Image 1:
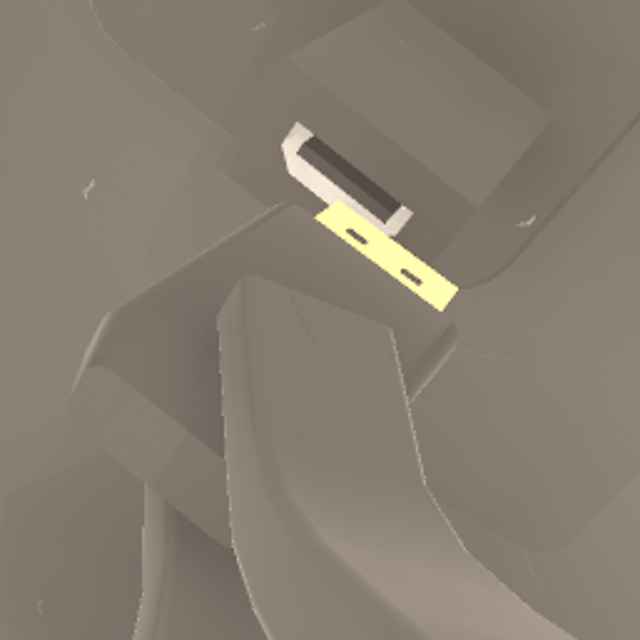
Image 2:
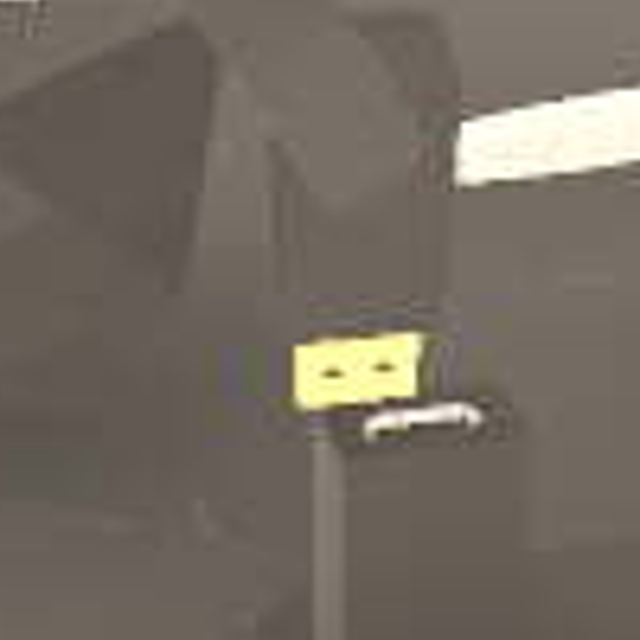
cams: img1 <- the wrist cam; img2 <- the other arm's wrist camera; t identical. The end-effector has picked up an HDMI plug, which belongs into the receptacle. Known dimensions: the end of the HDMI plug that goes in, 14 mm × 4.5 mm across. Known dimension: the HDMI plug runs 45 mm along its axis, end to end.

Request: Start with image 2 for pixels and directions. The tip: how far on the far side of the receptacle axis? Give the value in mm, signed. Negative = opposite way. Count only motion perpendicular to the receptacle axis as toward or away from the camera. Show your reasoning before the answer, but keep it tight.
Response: Image 2: tip at [351, 393], receptacle at [421, 419]
Image 1: tip at [386, 261], receptacle at [341, 185]
Let g be the gap along the axis, d the offset away from image 2's camera, and s the offset to the right in image 2
s ≈ -8.2 mm
In image 2 it looks 2.9 mm out along the axis: 0.86 g + 0.5 d + 0.01 s = 2.9
In image 1 it looks 1.3 mm out along the axis: 0.43 g + 0.9 d - 0.05 s = 1.3
Solving: g = 4.0 mm, d = -0.9 mm
Final answer: -0.9

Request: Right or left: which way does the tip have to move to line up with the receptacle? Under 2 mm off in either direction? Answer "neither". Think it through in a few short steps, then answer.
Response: Tip at [351, 393], receptacle at [421, 419]
Gap along the axis ≈ 3.9 mm
Pushed straight in, it lands at [351, 422]
Its miss has a component of 69.8 px left
Scale that way ≈ 8.5 px/mm
Offset = 69.8 / 8.5 = 8.2 mm
Final answer: Right

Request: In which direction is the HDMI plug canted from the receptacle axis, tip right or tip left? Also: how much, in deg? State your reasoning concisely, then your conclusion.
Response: Tip at [351, 393]
30 mm back along its center line: [364, 152]
If it were straight, that would be at [351, 152]
The difference has a component of 13.2 px right
At about 9.17 px/mm, that's 13.2 / 9.17 = 1.4 mm
Its back end leans asin(1.4 / 30) = 3° that way, so its tip points left
Final answer: 3° left

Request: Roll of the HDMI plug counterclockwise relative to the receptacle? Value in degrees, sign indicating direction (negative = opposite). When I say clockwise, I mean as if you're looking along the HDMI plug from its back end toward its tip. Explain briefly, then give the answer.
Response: Across its tip, its midline runs from [294, 399] to [408, 386]
Matched to the receptacle, that would run from [293, 398] to [409, 388]
So it's rolled about 3° counterclockwise
Final answer: 3

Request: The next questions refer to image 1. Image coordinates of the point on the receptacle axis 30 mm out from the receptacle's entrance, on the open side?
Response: [214, 294]

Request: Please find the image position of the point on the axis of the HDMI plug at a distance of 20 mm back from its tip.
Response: [305, 332]

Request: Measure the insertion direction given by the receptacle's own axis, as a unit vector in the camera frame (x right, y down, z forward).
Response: [0.45, -0.41, 0.79]

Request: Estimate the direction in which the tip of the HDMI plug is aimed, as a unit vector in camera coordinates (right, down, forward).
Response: [0.47, -0.37, 0.80]

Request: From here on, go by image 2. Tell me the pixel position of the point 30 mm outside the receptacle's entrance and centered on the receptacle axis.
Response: [425, 183]

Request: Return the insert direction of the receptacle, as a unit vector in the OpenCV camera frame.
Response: [-0.04, 0.80, 0.60]

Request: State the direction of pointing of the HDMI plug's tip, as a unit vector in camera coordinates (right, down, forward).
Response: [-0.08, 0.80, 0.59]

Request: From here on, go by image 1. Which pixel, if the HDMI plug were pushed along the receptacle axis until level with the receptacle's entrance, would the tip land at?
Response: [398, 248]

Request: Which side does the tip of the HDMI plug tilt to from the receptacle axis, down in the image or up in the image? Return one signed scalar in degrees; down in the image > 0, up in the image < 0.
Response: 2

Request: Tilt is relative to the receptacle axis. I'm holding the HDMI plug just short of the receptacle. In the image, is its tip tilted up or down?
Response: Down
